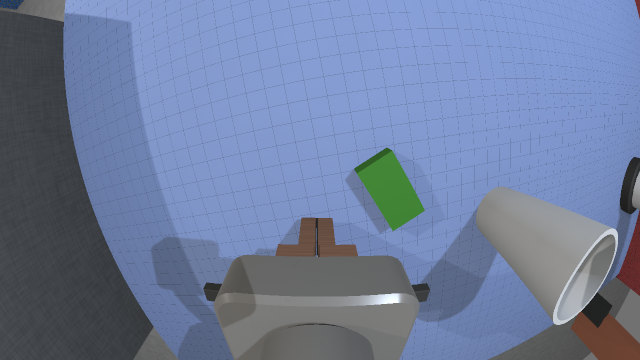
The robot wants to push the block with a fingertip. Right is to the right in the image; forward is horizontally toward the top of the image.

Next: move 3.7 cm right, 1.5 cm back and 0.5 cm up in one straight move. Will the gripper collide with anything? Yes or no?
No

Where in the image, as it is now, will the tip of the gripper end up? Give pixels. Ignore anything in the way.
(367, 246)

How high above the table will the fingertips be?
1.2 cm
